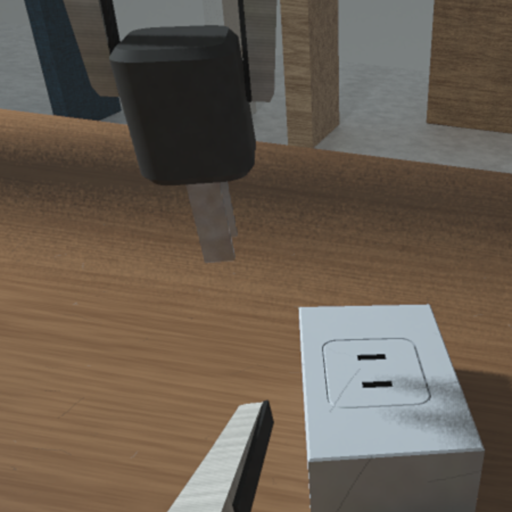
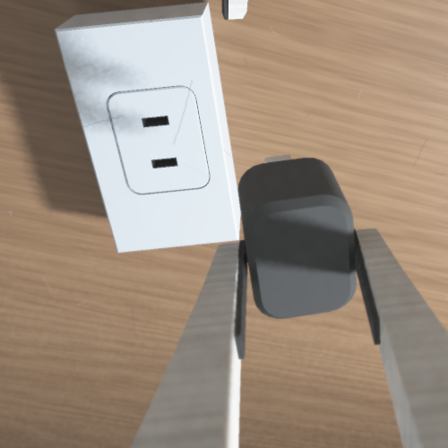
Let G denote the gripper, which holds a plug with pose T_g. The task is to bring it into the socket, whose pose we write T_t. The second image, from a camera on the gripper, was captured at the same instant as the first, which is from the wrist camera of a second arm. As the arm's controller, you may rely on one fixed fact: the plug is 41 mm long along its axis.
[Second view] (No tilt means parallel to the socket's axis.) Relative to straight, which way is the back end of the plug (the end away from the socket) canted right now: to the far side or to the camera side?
Camera side
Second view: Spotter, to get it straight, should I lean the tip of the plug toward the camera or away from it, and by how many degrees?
Toward the camera, 2°
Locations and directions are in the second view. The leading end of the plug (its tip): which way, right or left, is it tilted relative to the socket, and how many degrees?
Left, 5°
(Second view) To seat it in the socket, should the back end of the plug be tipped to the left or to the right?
left
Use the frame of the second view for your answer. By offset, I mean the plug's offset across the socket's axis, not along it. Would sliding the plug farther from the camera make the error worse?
No
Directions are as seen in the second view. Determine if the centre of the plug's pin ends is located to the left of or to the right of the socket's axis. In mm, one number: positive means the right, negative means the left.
33.2
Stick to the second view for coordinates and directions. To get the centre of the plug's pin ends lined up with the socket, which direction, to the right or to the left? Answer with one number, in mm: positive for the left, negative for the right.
33.2
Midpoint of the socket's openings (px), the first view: (374, 370)
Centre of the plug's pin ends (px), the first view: (222, 248)
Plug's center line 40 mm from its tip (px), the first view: (177, 43)
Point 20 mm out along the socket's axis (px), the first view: (376, 300)
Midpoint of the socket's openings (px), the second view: (160, 142)
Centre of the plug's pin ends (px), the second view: (280, 182)
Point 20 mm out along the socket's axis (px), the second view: (149, 168)
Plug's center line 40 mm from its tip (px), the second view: (302, 261)
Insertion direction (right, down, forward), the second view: [-0.07, -0.52, 0.85]
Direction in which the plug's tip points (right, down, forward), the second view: [-0.15, -0.51, 0.85]
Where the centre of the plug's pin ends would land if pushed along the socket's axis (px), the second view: (277, 138)
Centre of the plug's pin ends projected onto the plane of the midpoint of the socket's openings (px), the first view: (237, 370)
